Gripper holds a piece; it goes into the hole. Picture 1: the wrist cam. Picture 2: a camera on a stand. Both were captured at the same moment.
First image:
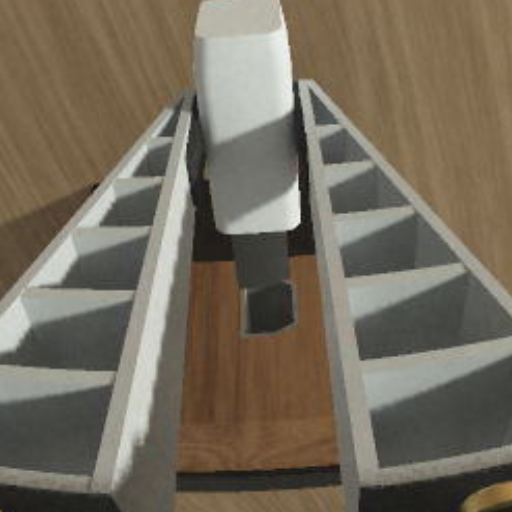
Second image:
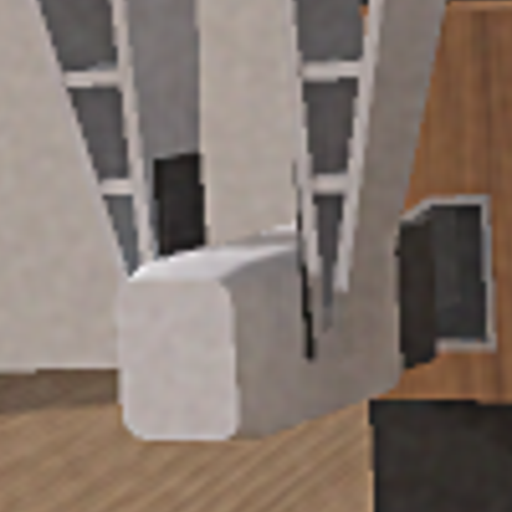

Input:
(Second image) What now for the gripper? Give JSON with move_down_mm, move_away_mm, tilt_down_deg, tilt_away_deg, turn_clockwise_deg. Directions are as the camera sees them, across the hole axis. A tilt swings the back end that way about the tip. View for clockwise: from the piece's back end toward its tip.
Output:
{"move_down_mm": 0.0, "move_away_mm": 0.0, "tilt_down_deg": 0, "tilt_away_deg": 0, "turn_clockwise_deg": 0}
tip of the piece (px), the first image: [263, 260]
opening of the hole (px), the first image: [268, 305]
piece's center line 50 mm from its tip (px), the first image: [241, 37]
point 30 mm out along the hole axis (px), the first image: [257, 199]
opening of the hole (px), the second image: [444, 273]
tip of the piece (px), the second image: [396, 289]
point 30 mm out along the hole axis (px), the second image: [334, 309]
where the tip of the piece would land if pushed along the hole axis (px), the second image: [444, 273]
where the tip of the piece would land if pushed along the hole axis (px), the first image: [268, 305]

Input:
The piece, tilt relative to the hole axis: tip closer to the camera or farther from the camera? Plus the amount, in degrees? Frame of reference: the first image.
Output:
0°
